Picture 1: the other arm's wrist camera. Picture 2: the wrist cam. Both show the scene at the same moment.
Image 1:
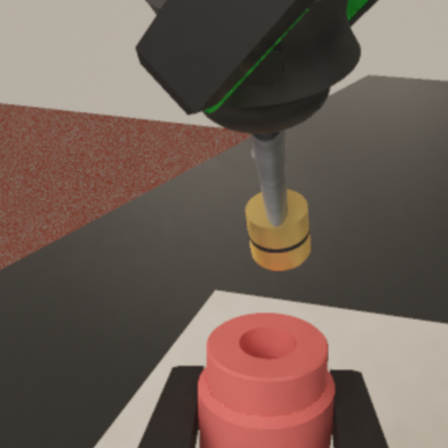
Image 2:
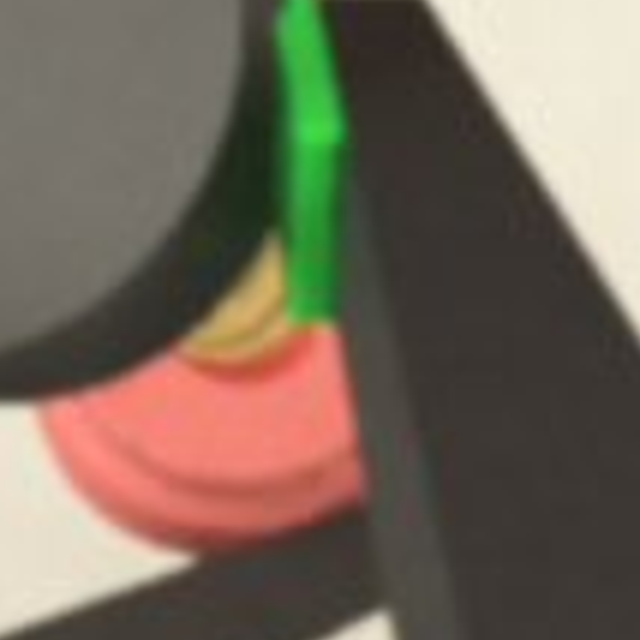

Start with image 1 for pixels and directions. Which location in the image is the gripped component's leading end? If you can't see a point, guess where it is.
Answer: (281, 250)
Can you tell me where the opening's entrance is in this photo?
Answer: (267, 342)
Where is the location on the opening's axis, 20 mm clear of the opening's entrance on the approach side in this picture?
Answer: (270, 241)
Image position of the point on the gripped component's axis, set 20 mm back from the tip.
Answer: (270, 152)
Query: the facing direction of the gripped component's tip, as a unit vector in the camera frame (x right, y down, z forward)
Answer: [0.09, 0.80, 0.60]
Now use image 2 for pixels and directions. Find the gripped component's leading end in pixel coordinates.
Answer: (229, 273)
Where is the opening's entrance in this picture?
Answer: (241, 300)
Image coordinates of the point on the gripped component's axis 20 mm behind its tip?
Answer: (122, 191)
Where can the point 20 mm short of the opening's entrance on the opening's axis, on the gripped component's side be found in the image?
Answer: (267, 224)
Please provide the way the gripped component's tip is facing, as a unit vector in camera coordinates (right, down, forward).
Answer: [0.34, 0.29, 0.89]
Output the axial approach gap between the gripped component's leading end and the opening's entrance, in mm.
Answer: 19.7
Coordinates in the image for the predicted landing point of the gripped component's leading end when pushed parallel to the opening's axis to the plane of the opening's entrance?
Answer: (206, 344)
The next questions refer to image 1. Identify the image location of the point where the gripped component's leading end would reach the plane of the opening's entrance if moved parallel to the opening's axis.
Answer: (277, 352)
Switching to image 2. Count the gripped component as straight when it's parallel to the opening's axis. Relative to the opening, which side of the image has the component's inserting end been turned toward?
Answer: Right
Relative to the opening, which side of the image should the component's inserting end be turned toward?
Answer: Left
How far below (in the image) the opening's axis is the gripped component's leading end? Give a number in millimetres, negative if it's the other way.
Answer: 2.8
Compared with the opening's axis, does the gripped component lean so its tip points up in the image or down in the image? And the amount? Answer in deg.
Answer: 0 degrees
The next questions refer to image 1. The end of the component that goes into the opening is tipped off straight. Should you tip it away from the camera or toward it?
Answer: toward
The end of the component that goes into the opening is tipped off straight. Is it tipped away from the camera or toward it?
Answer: away
